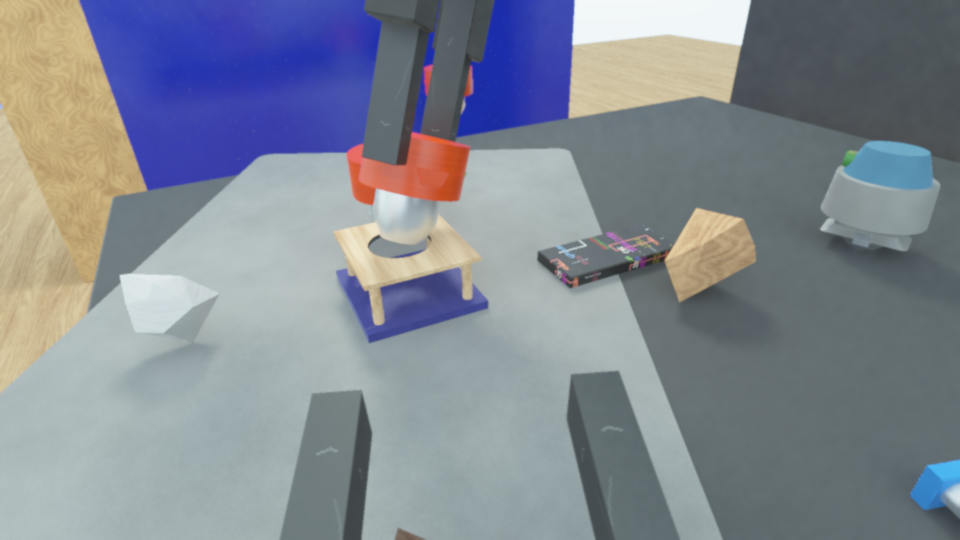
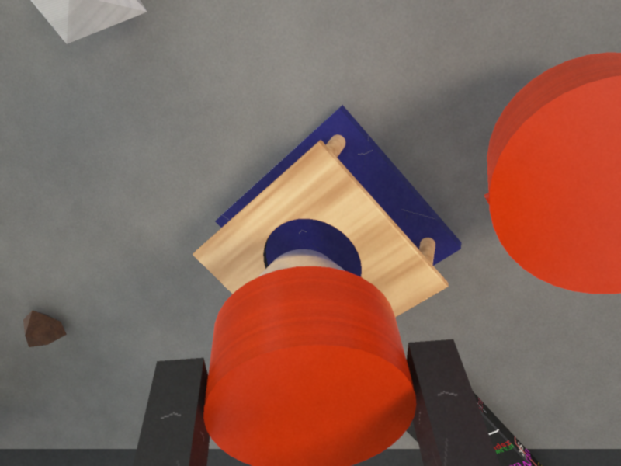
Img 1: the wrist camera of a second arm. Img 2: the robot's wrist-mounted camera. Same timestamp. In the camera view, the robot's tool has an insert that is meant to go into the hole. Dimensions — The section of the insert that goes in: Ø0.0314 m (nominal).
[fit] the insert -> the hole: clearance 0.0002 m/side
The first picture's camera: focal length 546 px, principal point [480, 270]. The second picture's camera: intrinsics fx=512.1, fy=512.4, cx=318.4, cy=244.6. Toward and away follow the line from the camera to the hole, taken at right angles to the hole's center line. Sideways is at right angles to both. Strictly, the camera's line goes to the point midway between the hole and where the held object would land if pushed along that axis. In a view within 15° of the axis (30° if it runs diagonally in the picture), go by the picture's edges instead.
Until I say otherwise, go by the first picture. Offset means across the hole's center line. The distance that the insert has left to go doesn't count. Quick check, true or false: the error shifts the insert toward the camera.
True

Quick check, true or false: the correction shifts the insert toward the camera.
False

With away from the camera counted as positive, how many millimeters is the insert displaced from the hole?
-3 mm

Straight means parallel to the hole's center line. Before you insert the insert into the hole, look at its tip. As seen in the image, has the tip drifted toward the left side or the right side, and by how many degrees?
The left side, 16 degrees

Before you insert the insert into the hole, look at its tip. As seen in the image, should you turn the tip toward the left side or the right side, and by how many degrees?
The right side, 16 degrees

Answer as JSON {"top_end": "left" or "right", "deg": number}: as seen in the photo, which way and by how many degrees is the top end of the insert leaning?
{"top_end": "right", "deg": 16}

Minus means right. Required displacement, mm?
1 mm

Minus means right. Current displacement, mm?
-1 mm

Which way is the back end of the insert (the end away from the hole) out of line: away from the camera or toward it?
Away from the camera

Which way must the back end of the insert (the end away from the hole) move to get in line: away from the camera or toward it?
Toward it

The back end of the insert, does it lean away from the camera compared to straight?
Yes
